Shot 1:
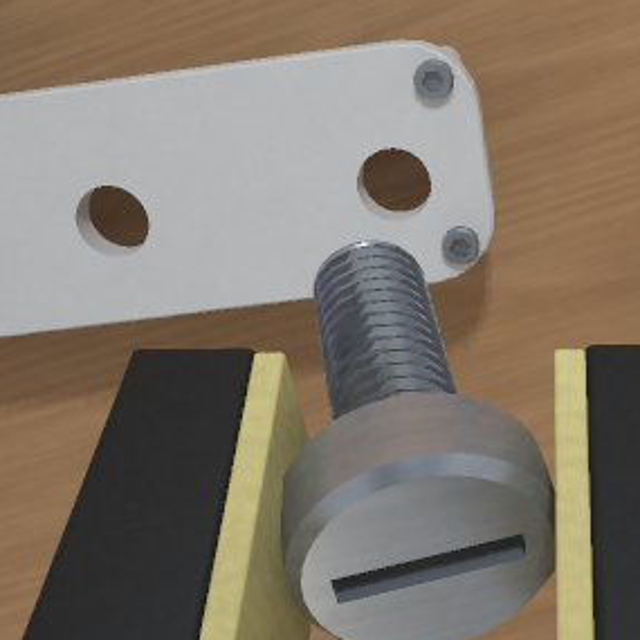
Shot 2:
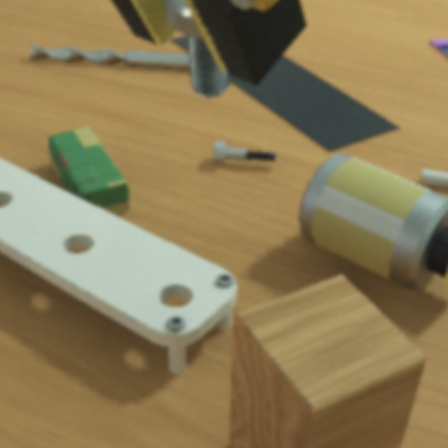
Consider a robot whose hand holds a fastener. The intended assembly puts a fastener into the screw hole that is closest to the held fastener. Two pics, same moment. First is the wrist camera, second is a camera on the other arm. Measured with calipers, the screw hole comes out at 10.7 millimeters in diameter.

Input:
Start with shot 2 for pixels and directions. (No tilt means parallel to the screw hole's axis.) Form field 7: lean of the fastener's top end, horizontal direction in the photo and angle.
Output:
Left, 3°
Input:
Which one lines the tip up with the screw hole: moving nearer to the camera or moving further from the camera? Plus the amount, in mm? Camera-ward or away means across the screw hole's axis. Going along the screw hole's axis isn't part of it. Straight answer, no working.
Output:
0 mm
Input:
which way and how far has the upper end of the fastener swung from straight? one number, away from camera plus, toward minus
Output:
-23°
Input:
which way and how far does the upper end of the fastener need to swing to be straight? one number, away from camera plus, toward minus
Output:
+23°
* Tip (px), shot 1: (368, 285)
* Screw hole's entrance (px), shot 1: (394, 184)
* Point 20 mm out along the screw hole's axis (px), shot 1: (375, 219)
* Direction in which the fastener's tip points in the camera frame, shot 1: [-0.23, -0.62, 0.75]
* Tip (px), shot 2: (210, 84)
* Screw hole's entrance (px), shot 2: (175, 295)
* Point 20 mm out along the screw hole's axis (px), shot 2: (174, 244)
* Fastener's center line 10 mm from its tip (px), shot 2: (208, 57)
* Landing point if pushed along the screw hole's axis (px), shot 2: (208, 295)
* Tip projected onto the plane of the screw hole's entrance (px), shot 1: (438, 135)
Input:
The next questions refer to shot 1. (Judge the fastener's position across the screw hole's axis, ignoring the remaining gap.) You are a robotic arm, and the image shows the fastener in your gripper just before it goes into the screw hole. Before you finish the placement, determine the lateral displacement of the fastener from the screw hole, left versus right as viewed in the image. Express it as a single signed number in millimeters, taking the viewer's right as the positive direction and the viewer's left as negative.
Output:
+7 mm
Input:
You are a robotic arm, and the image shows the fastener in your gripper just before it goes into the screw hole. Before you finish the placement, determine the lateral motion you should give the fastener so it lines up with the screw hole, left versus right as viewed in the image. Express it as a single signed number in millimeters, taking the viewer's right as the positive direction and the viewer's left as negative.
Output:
-7 mm
